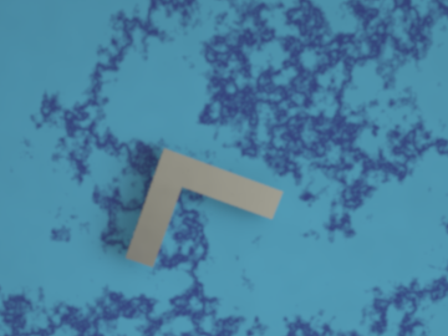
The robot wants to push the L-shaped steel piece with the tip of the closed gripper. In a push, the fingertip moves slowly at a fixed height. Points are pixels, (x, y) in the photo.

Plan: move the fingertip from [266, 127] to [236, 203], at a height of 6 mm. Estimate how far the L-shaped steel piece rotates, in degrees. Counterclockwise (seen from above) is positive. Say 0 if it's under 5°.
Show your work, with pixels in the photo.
In the photo, it goes mostly down.
The center of mass is at [191, 199].
The push's line passes right of the center of mass.
Pushing down, right of the center of mass, turns it clockwise.
Answer: -23
